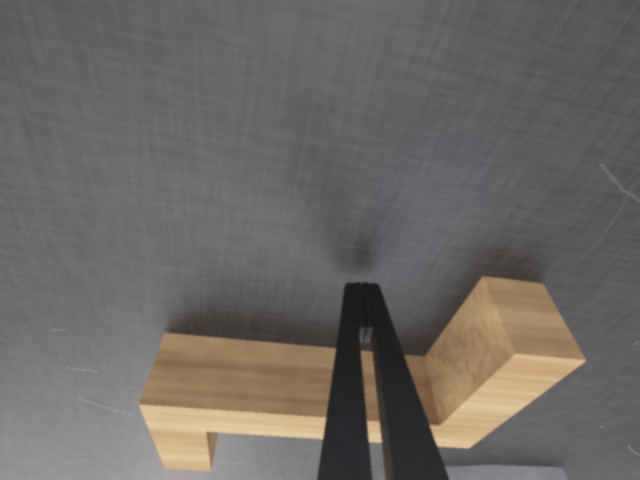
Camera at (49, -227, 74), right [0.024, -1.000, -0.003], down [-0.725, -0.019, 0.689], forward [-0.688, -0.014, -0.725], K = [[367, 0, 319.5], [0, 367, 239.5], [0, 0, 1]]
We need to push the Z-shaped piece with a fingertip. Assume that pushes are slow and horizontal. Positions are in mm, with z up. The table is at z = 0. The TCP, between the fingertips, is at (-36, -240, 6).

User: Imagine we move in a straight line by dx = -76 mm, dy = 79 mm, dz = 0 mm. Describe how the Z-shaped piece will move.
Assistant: It slides, and turns counterclockwise by about 25° (seen from above).

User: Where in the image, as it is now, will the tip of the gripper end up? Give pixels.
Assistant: (161, 396)

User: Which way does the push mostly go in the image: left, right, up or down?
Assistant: left

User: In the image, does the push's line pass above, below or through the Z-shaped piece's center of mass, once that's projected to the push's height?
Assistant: Above it
